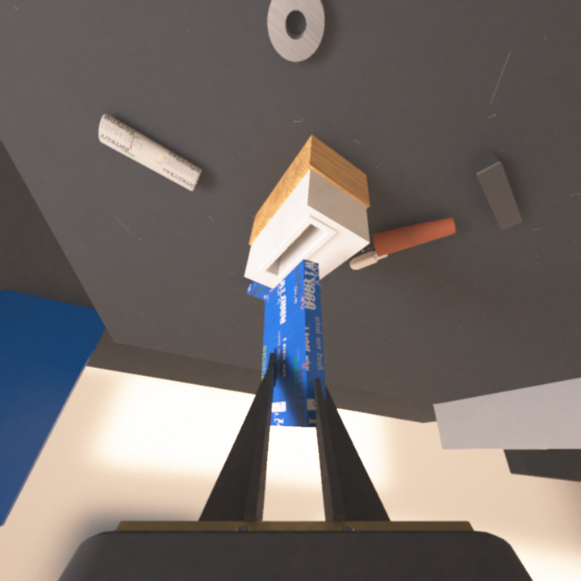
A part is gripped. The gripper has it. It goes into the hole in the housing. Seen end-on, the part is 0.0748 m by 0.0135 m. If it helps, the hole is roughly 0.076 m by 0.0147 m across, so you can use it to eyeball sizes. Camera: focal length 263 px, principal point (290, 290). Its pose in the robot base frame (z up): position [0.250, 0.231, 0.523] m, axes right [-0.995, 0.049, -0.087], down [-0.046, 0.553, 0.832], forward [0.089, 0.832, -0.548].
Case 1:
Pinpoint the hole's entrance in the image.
(292, 254)
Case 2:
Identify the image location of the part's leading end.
(288, 281)
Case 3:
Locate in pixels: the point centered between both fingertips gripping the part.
(292, 359)
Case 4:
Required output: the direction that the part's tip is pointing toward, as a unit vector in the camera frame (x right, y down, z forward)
[0.00, -0.90, 0.44]
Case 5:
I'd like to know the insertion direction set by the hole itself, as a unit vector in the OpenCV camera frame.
[0.09, -0.83, 0.55]
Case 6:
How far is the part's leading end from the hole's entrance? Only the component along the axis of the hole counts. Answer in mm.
23.6 mm
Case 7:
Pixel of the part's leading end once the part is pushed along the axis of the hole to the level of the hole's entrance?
(291, 260)
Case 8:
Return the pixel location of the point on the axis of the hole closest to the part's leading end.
(290, 275)
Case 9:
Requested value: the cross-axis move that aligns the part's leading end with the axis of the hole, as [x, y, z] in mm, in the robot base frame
[-1.4, -8.4, 0.0]
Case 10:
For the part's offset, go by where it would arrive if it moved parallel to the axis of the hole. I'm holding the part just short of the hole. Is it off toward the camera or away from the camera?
It's off away from the camera.
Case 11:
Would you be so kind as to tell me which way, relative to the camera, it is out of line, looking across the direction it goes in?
Away from the camera
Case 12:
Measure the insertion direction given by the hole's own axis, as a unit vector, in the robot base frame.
[0.00, 0.00, -1.00]
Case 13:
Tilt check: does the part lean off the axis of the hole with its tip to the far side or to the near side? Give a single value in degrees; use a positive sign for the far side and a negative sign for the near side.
-6.8
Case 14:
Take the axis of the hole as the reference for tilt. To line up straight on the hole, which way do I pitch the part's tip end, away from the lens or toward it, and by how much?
Away from the lens, 6.8°
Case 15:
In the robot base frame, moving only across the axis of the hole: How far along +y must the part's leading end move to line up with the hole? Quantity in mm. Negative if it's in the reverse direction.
-8.4
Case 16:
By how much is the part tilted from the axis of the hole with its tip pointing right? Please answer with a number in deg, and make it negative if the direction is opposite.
-5.4
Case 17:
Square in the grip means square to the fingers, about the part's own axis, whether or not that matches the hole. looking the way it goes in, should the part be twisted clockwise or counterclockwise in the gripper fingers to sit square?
counterclockwise
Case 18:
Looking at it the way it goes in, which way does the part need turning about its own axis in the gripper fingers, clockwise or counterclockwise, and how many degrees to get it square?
27.1° counterclockwise
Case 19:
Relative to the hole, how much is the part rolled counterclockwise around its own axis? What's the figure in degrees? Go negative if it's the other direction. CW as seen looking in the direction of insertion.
5.1
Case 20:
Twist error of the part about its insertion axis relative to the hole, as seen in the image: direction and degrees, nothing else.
counterclockwise 5.1°
